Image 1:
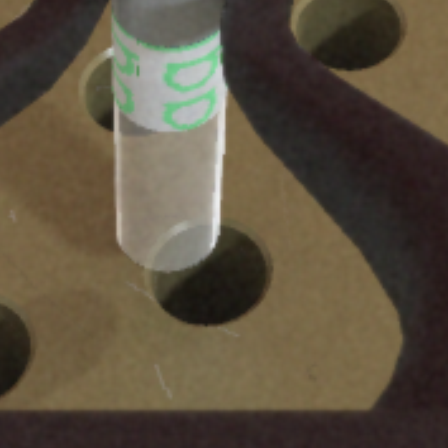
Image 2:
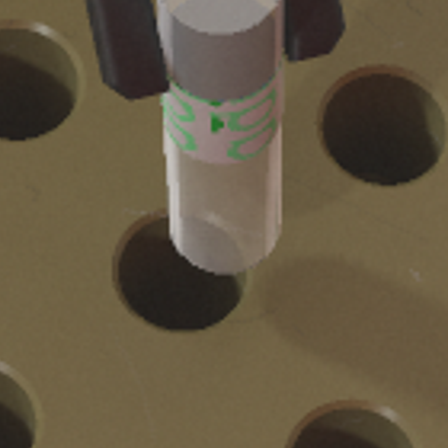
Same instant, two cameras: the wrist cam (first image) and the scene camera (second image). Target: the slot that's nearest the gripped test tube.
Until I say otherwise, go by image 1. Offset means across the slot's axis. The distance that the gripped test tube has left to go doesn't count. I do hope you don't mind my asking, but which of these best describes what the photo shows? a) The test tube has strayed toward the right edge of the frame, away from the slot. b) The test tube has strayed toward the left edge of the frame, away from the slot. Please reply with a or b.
b
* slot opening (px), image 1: (208, 270)
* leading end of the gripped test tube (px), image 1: (167, 231)
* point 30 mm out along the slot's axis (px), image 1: (193, 123)
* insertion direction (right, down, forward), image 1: [-0.02, 0.66, 0.75]
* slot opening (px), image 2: (182, 270)
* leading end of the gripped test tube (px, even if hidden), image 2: (225, 226)
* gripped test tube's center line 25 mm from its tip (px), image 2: (223, 124)
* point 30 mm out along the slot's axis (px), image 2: (199, 144)
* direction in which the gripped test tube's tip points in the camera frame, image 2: [-0.07, 0.36, 0.93]
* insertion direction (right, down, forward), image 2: [-0.14, 0.38, 0.91]
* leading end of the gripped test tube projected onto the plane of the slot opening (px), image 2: (220, 260)
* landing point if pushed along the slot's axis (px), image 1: (172, 270)
